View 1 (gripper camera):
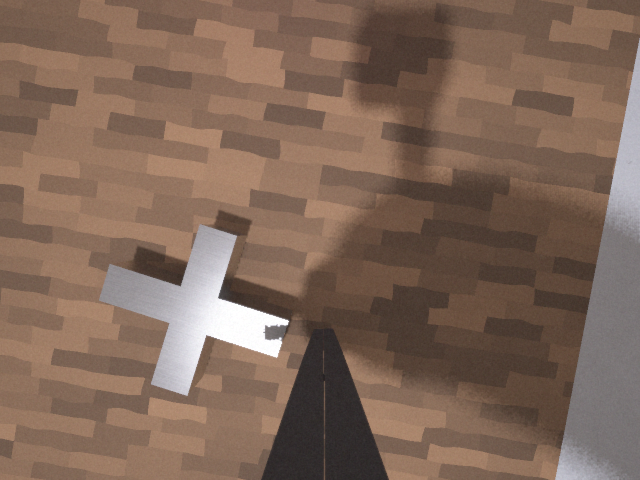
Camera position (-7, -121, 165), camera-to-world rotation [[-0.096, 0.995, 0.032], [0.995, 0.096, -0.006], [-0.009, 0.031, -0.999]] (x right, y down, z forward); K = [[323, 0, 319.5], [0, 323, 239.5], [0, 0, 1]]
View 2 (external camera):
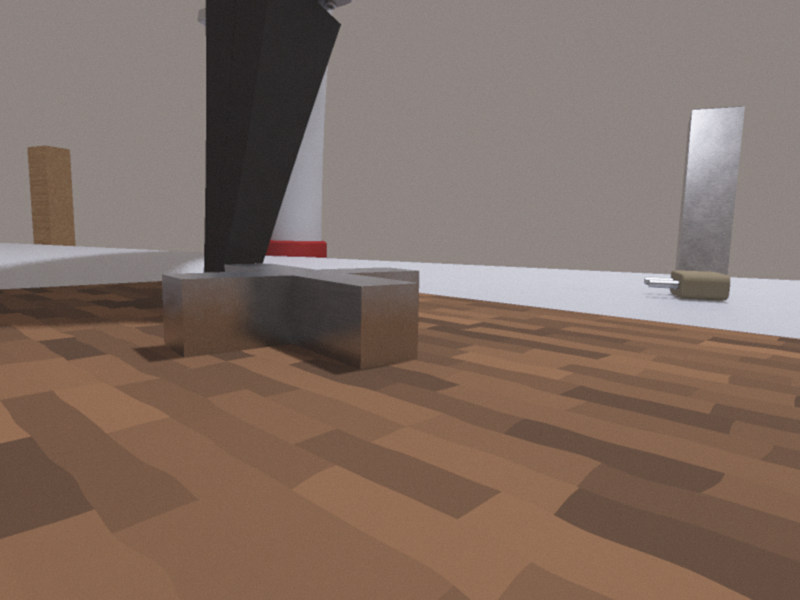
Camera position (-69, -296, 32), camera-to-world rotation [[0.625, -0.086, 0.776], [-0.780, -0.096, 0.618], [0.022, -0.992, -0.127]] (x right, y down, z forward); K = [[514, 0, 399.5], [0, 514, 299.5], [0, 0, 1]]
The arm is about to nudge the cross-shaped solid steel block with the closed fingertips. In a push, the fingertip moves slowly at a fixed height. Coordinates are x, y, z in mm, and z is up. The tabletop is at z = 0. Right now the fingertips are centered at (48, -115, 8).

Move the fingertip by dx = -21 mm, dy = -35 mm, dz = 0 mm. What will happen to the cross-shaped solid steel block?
It slides, and turns counterclockwise by about 20° (seen from above).

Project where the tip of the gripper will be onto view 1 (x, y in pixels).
(257, 294)

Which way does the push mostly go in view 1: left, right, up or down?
left
